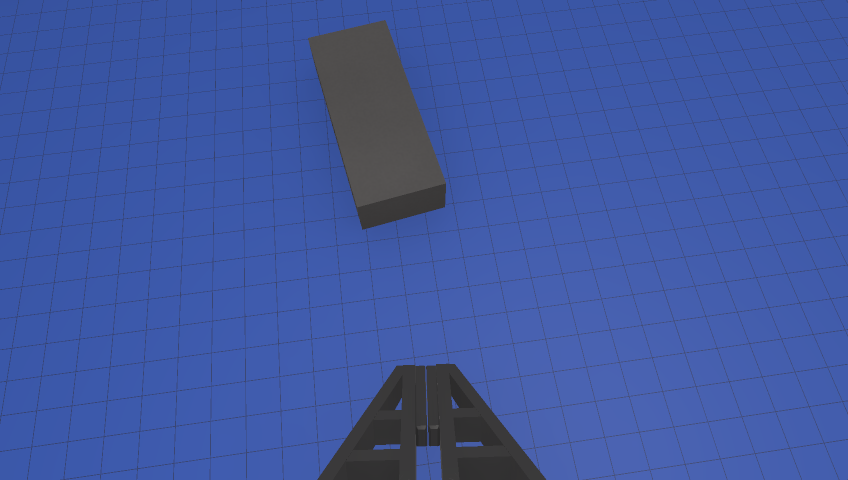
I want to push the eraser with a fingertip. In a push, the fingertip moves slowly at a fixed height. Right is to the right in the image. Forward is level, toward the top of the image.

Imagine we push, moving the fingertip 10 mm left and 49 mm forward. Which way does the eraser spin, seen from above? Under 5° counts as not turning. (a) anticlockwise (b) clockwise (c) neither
c

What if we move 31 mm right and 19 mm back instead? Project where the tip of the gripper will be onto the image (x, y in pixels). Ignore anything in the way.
(569, 462)
